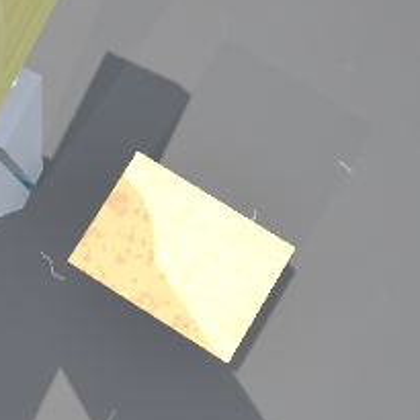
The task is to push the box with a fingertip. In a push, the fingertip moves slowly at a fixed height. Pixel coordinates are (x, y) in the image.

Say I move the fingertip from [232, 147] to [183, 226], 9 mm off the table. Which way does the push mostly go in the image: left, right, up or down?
down

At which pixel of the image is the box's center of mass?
[181, 257]

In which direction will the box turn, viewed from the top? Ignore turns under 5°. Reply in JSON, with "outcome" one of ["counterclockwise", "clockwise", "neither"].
{"outcome": "counterclockwise"}
